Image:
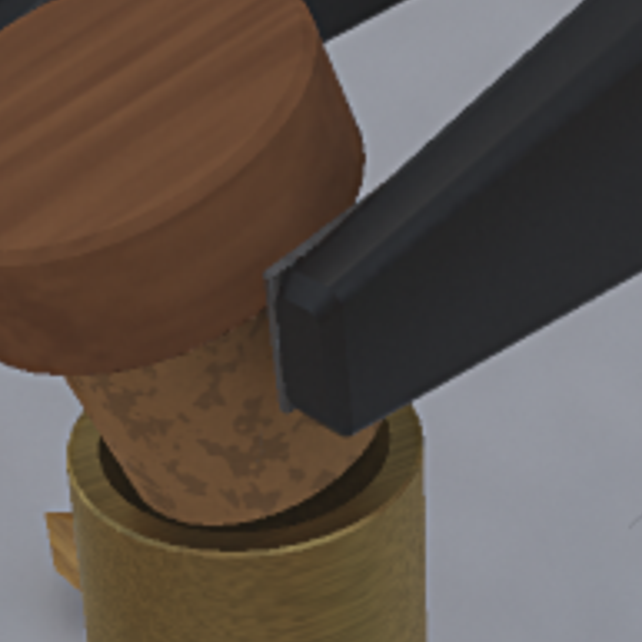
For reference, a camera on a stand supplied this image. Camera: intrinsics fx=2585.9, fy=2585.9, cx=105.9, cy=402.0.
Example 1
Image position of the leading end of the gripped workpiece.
(256, 422)
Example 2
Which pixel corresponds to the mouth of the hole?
(243, 440)
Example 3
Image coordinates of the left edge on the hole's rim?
(98, 449)
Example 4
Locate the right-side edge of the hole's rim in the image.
(389, 431)
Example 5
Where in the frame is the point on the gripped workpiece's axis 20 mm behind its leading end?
(184, 279)
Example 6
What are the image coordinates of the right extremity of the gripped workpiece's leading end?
(386, 382)
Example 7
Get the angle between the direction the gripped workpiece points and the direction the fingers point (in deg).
100
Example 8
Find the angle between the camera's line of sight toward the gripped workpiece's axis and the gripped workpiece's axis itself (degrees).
51
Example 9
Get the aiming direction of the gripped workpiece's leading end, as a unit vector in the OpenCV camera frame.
[0.38, 0.70, 0.61]
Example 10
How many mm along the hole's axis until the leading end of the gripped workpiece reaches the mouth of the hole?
5.2 mm
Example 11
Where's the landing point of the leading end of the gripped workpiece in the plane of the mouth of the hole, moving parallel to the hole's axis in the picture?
(258, 463)
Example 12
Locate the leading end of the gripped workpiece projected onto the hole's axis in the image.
(241, 400)
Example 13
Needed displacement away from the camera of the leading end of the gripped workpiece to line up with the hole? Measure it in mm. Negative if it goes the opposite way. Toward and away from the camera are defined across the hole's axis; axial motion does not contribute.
4.0
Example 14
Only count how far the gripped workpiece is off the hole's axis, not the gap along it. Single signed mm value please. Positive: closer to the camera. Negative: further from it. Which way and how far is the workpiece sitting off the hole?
4.0
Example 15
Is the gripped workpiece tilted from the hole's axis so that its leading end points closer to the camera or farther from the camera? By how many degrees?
5° farther
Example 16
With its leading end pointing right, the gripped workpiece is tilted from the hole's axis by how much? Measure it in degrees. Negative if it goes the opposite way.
18
